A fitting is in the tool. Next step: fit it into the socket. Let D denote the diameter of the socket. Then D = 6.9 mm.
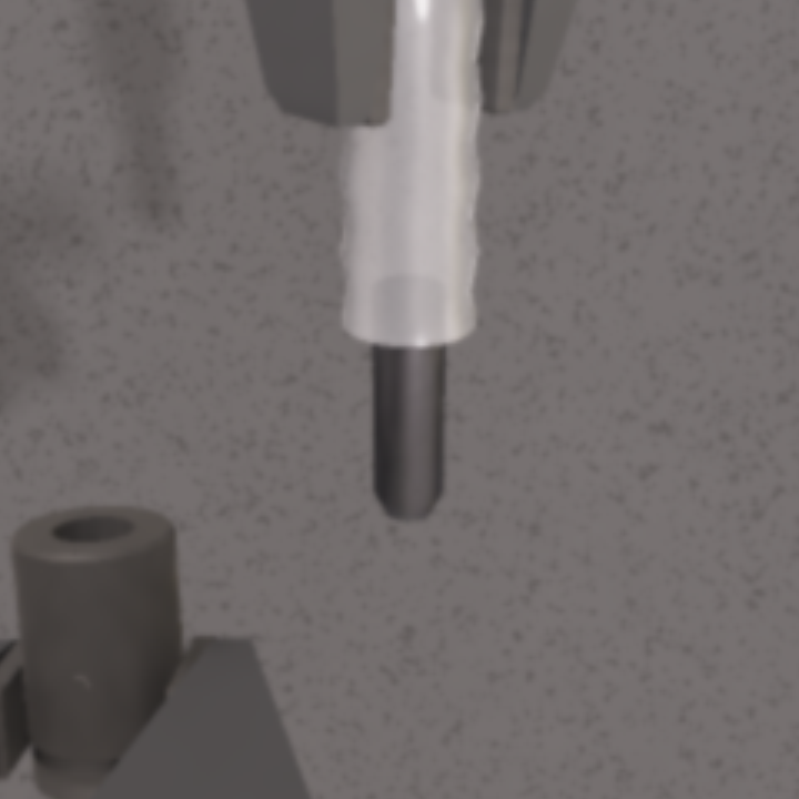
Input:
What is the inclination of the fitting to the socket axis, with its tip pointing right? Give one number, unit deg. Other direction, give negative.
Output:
-1
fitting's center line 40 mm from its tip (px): (410, 36)
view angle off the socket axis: 72°
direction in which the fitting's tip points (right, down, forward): [-0.03, 0.90, 0.44]
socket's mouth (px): (93, 529)
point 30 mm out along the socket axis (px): (62, 168)
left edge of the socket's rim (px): (51, 531)
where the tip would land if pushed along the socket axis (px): (408, 516)
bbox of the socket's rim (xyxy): [51, 516, 134, 542]
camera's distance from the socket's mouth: 14.7 cm
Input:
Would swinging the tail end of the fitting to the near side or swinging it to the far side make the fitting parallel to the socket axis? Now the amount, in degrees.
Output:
far side, 8°
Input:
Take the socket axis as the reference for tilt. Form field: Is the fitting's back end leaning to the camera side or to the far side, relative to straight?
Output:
The back end leans 8° to the camera side.
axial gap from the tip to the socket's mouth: 0.4 mm
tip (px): (408, 511)
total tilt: 8°
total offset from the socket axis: 26.6 mm
